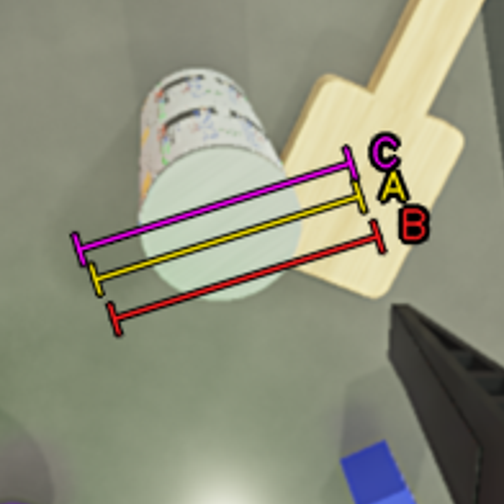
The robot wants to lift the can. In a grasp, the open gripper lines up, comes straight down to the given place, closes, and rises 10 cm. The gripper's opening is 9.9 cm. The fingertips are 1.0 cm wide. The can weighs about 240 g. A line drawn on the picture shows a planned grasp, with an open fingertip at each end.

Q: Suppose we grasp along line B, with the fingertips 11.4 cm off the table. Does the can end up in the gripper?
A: No
